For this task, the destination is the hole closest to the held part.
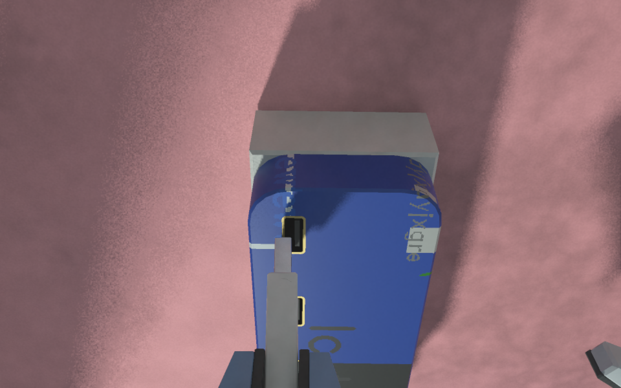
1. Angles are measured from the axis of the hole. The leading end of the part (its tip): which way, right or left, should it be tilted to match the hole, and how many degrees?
Right, 3°
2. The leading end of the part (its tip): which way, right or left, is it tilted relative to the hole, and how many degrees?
Left, 3°
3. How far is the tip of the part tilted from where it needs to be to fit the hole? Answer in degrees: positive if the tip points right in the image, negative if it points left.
-3°
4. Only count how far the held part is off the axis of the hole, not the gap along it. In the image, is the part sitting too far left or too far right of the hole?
Left
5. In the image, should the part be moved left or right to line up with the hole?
Right
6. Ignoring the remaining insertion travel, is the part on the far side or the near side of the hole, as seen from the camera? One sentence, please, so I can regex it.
It is on the far side.
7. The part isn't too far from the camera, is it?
Yes, it is.
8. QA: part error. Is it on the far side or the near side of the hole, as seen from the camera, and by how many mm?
Far side, 2.1 mm
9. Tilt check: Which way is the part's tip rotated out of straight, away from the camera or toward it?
The tip is rotated 17° toward the camera.
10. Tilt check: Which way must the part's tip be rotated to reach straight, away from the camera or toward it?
The tip must be rotated 17° away from the camera.
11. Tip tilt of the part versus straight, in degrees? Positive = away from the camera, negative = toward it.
-17°
